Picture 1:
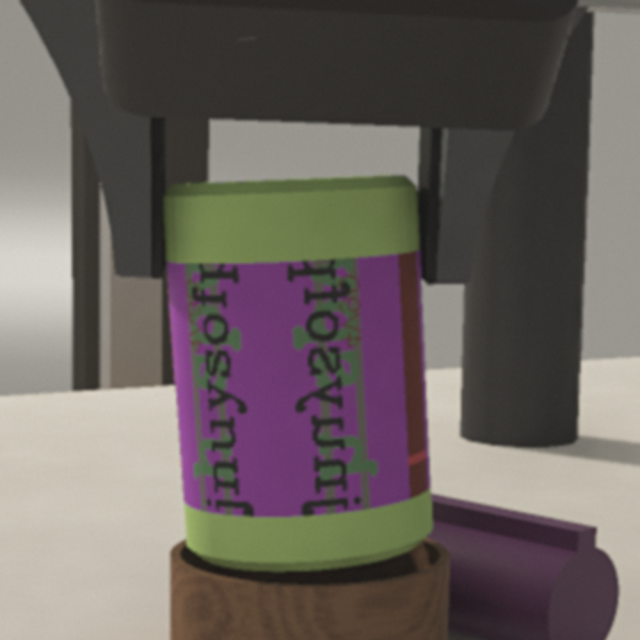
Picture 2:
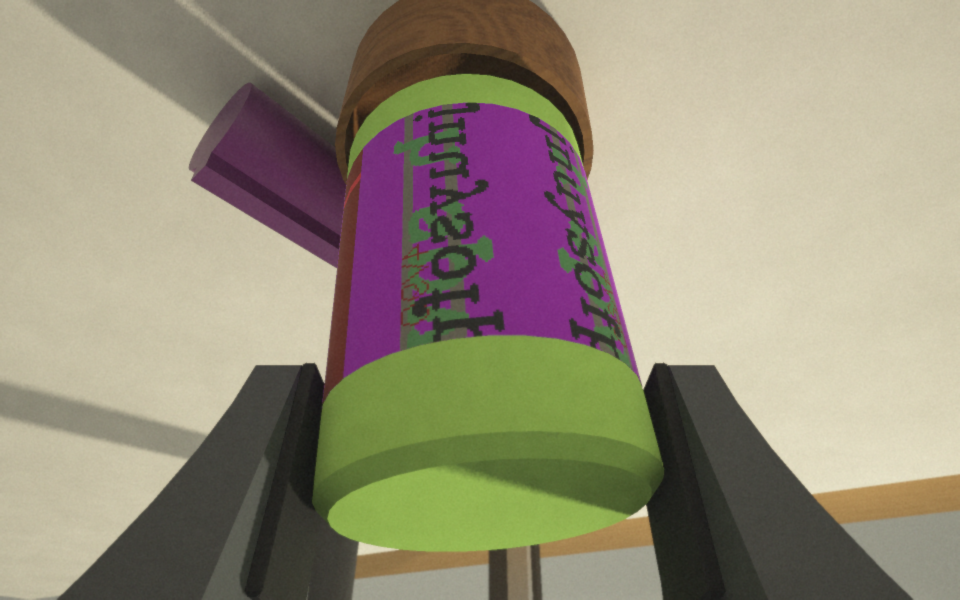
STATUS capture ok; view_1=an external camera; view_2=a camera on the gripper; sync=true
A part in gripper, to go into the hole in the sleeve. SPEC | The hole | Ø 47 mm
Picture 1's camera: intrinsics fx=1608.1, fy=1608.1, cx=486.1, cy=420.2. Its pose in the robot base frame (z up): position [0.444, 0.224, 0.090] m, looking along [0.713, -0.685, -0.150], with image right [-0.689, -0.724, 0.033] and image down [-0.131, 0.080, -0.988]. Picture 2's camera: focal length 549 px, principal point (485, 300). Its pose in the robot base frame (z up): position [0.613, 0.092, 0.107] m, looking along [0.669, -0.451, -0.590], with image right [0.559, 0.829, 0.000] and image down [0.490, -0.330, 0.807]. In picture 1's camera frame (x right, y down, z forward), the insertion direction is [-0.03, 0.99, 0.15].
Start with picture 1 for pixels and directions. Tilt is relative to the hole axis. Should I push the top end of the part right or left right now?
Right
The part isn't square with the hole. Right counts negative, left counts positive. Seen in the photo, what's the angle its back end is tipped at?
4°
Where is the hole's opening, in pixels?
(311, 552)
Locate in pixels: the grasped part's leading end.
(311, 543)
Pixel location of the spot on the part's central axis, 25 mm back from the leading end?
(303, 407)
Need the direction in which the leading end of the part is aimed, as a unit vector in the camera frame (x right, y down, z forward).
[0.04, 0.99, 0.16]
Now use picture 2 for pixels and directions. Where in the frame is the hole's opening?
(465, 165)
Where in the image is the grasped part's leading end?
(464, 171)
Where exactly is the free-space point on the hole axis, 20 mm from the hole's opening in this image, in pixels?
(462, 240)
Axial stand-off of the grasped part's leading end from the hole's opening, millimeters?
1.6 mm
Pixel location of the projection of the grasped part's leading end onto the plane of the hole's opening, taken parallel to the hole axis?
(465, 166)
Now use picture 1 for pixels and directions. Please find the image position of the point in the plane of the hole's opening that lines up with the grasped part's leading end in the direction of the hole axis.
(311, 551)
